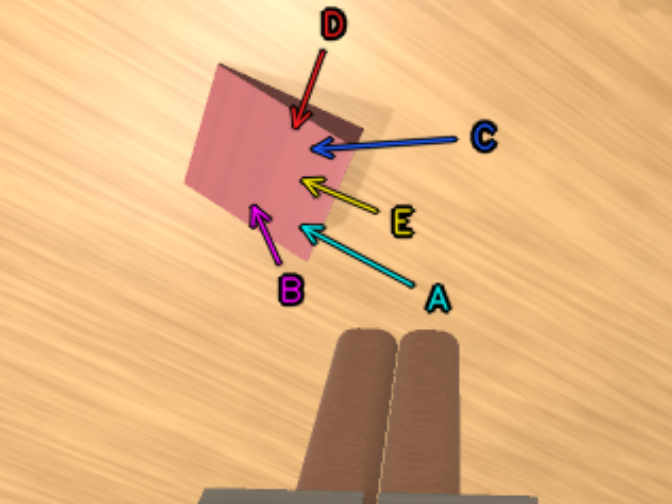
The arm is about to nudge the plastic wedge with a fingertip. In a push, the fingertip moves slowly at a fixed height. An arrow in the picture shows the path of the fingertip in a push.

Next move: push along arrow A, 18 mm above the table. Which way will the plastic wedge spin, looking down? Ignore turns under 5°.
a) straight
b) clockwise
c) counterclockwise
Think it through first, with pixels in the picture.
The push goes from (412, 285) to (303, 227).
In the picture, it goes mostly left.
The center of mass is at (286, 170). Projected to the push's height, it's at (281, 177).
The push's line passes below the center of mass.
Pushing left, below the center of mass, turns it clockwise.
Answer: b
